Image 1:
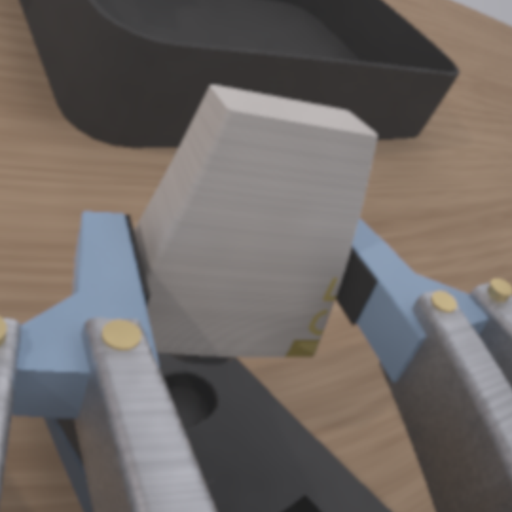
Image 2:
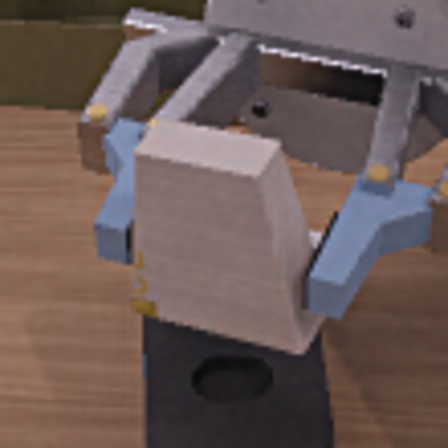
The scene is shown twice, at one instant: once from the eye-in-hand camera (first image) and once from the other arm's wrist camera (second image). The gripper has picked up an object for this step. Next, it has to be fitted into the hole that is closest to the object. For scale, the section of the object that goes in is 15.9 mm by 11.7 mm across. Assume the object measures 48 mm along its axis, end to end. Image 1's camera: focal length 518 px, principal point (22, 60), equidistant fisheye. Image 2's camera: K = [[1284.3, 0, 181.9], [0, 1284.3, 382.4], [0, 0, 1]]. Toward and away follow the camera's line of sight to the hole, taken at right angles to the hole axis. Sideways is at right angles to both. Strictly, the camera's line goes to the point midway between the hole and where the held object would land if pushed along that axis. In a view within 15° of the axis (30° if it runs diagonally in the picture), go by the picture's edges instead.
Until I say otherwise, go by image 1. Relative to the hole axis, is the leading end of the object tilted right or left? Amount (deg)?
left, 3 deg

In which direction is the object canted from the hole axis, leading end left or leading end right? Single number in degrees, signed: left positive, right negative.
3

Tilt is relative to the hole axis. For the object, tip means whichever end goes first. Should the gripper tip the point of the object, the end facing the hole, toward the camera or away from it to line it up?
Away from it

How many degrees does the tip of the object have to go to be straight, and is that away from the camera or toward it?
2°, away from the camera

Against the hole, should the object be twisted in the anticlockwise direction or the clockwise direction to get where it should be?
anticlockwise
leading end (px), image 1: (199, 343)
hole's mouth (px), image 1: (177, 399)
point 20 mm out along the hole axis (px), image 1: (207, 337)
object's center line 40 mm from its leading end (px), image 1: (279, 158)
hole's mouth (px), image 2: (232, 377)
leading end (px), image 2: (233, 323)
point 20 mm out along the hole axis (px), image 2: (228, 315)
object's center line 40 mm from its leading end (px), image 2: (211, 179)
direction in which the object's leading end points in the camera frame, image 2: [0.13, 0.66, 0.73]
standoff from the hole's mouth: 1.8 cm
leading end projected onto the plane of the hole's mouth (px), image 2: (236, 378)
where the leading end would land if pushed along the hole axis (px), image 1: (173, 399)

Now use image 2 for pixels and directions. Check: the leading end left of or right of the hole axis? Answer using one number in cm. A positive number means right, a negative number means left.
0.1
